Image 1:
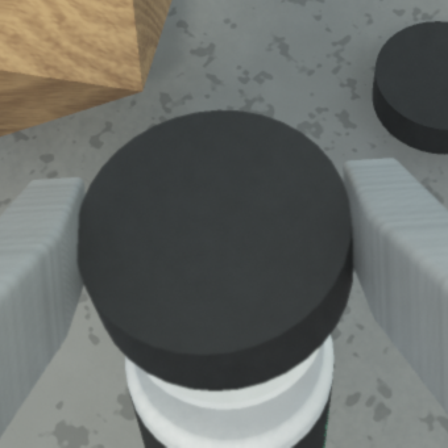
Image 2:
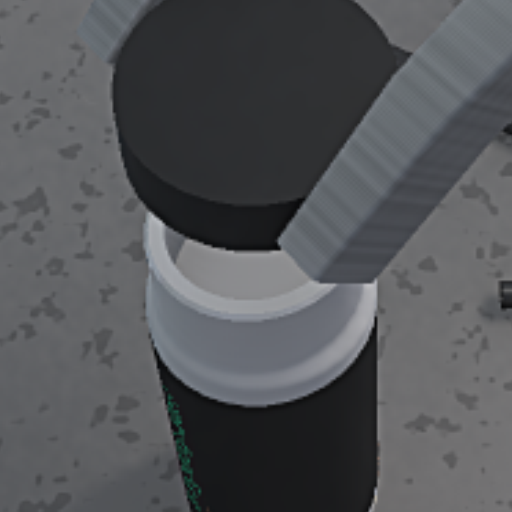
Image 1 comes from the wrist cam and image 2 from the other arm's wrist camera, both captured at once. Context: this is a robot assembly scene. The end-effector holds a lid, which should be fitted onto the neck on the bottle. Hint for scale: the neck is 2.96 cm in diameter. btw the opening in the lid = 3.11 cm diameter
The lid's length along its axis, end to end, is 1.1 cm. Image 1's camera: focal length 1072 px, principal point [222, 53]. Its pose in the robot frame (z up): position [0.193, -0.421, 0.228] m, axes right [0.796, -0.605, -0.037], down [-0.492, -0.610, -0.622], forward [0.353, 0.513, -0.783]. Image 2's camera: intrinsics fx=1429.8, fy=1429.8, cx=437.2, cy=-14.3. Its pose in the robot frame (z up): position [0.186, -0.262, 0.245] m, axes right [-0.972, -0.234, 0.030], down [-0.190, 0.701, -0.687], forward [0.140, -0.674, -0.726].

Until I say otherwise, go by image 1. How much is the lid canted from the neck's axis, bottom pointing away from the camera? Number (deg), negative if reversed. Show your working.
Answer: Bottom at [222, 265]
10 mm back along its center line: [212, 227]
If it were straight, that would be at [219, 228]
The difference has a component of 1.4 px away from the camera
At about 7.06 px/mm, that's 1.4 / 7.06 = 0.2 mm
Its top leans asin(0.2 / 10) = 1° that way, so its bottom points towards the camera
Answer: -1

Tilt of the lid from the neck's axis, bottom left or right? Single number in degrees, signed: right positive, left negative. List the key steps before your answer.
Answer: Bottom at [222, 265]
10 mm back along its center line: [212, 227]
If it were straight, that would be at [219, 228]
The difference has a component of 6.6 px left
At about 8.02 px/mm, that's 6.6 / 8.02 = 0.8 mm
Its top leans asin(0.8 / 10) = 5° that way, so its bottom points right
Answer: 5

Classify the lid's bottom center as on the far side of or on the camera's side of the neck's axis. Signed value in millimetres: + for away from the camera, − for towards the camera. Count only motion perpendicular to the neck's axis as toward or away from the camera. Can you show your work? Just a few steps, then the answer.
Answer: Image 1: bottom at [222, 265], neck at [225, 308]
Image 2: bottom at [259, 132], neck at [254, 221]
Let g be the gap along the axis, d the offset away from image 1's camera, and s the offset to the right in image 1
s ≈ 0.1 mm
In image 1 it looks 5.5 mm out along the axis: 0.42 g + 0.91 d = 5.5
In image 2 it looks 11.1 mm out along the axis: 0.57 g - 0.45 d + 0.69 s = 11.1
Solving: g = 17.7 mm, d = -2.1 mm
Answer: -2.1

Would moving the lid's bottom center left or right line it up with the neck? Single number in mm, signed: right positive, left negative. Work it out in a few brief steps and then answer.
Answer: Bottom at [222, 265], neck at [225, 308]
Gap along the axis ≈ 17.7 mm
Pushed straight on, it lands at [227, 322]
Its miss has a component of 0.4 px right
Scale that way ≈ 6.87 px/mm
Offset = 0.4 / 6.87 = 0.1 mm
Answer: -0.1
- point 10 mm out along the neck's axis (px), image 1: [223, 276]
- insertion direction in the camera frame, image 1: [0.04, 0.62, 0.78]
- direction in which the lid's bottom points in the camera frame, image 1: [0.12, 0.63, 0.77]
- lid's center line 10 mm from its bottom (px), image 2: [257, 86]
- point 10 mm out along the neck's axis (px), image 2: [249, 178]
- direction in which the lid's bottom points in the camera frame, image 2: [-0.07, 0.63, 0.77]
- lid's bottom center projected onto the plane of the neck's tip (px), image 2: [267, 212]
